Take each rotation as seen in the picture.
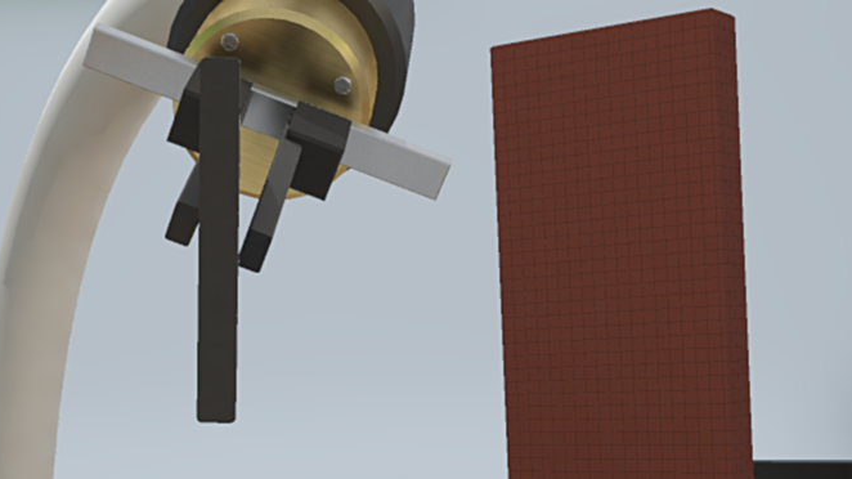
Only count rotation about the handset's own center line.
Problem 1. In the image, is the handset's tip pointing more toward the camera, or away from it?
toward
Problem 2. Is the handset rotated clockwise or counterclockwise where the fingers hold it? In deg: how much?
19.6° counterclockwise
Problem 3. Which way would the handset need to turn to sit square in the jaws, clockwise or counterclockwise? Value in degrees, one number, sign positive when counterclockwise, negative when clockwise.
-19.6
